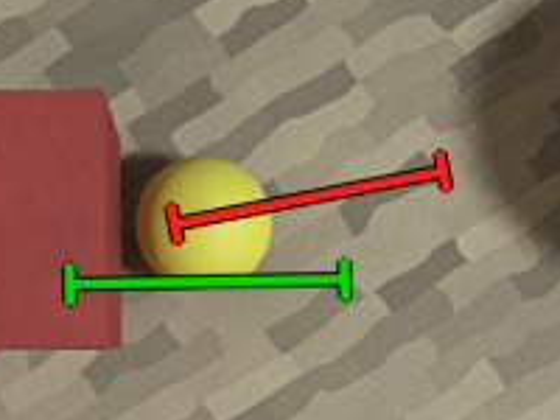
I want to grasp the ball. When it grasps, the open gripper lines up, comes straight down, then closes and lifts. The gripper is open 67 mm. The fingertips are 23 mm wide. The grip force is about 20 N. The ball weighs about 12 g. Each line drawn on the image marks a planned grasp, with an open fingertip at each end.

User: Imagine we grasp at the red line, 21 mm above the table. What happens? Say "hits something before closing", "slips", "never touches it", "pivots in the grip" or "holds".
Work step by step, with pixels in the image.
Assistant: Open fingertips: [174, 224] and [443, 171]
Way in: a finger hits the ball at [173, 222].
Answer: hits something before closing
